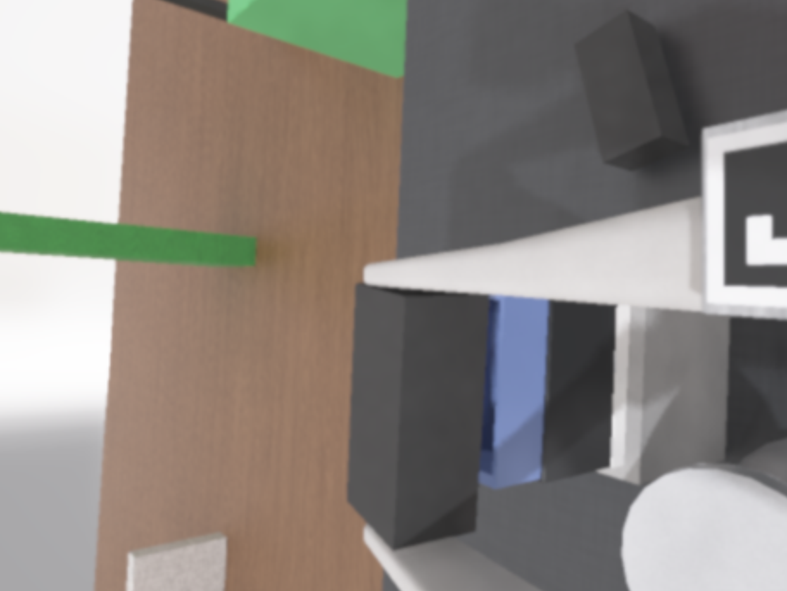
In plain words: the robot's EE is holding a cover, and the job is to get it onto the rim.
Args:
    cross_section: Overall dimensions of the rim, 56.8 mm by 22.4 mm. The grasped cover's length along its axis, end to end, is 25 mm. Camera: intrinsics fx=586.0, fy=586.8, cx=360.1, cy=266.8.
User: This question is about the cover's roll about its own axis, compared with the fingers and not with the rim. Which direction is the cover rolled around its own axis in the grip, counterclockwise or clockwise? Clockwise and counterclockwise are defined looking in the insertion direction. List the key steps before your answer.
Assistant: Across its leading end, its midline runs from (446, 507) to (458, 287)
Square in the fingers, that would run from (452, 511) to (452, 286)
So it's rolled about 5° clockwise
Answer: clockwise

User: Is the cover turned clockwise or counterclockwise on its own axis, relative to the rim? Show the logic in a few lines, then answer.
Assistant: Across its leading end, its midline runs from (446, 507) to (458, 287)
Matched to the rim, that would run from (452, 511) to (452, 286)
So it's rolled about 5° clockwise
Answer: clockwise

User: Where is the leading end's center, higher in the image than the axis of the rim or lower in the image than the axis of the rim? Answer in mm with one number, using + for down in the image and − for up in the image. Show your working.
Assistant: Leading end at (452, 399), rim at (471, 381)
Gap along the axis ≈ 15.2 mm
Pushed straight on, it lands at (490, 395)
Its miss has a component of 15.7 px down in the image
Scale that way ≈ 3.49 px/mm
Offset = 15.7 / 3.49 = 4.5 mm
Answer: 4.5

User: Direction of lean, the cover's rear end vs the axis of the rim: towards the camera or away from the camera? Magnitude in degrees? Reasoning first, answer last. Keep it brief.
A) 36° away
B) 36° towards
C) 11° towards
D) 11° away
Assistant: If it were straight, the cover would be seen about 45° from end-on
It's seen about 56° from end-on
Its rear end leans 56 - 45 = 11° away from the camera, so its leading end points towards the camera
Answer: D

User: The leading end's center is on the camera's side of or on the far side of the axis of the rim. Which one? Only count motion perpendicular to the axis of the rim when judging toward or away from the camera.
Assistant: camera's side

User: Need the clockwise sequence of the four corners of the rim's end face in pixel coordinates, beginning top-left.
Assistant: (449, 285), (504, 288), (495, 489), (440, 466)

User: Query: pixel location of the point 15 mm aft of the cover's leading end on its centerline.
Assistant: (405, 405)

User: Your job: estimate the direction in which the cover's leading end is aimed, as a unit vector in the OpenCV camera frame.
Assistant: [0.90, 0.00, 0.44]

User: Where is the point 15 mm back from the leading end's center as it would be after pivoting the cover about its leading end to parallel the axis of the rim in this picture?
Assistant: (411, 403)

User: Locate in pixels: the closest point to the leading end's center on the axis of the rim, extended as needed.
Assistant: (433, 384)
